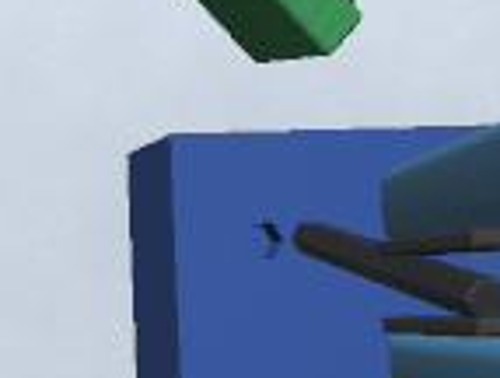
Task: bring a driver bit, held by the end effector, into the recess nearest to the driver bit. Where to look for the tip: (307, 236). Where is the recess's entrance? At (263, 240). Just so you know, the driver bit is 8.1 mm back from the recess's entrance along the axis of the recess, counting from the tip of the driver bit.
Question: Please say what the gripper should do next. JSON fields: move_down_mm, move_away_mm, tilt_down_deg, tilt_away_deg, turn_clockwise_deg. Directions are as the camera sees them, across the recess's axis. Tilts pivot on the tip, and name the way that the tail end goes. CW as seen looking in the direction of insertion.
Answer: {"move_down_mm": -0.2, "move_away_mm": -2.1, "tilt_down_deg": -9, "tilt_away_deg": 2, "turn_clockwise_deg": 0}

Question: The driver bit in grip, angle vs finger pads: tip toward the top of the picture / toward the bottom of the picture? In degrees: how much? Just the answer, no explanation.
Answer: up, 9°

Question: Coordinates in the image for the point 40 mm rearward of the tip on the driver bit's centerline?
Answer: (479, 297)

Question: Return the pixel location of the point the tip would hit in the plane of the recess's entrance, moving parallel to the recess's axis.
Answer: (282, 239)
